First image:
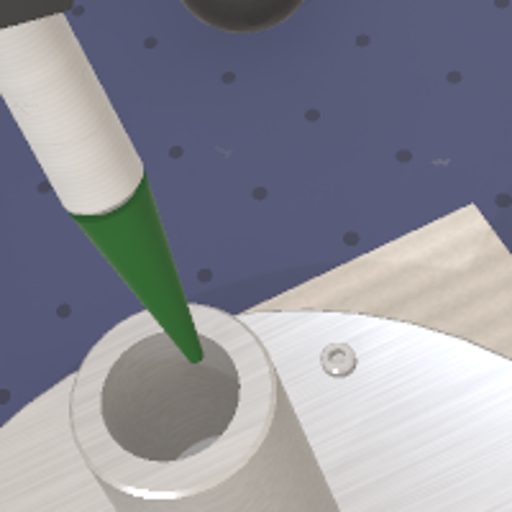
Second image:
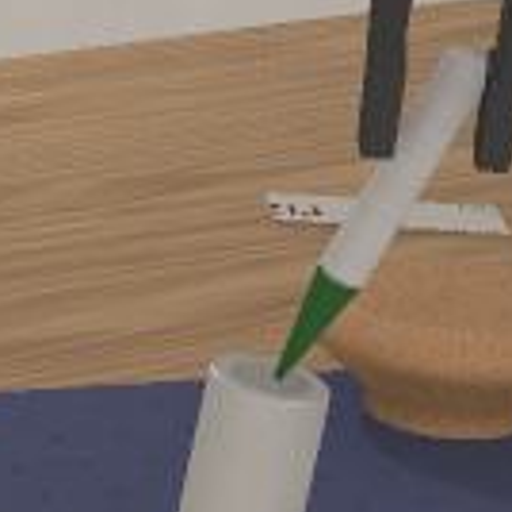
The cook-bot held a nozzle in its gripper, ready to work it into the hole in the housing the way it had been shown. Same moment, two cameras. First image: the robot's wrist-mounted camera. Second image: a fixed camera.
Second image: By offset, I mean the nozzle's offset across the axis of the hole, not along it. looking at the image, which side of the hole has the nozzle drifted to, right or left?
right
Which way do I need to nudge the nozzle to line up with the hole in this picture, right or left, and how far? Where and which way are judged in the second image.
Left, 0.9 mm
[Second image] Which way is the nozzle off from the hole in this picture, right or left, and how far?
Right, 0.9 mm
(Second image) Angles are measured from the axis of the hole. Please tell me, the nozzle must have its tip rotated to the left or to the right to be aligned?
To the right.
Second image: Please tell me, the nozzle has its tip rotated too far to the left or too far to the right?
Too far to the left.
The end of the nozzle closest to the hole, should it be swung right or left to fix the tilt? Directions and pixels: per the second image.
It should be swung right.
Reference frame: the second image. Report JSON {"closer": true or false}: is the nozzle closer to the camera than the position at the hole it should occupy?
{"closer": true}
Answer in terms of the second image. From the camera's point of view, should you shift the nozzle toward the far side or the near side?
The far side
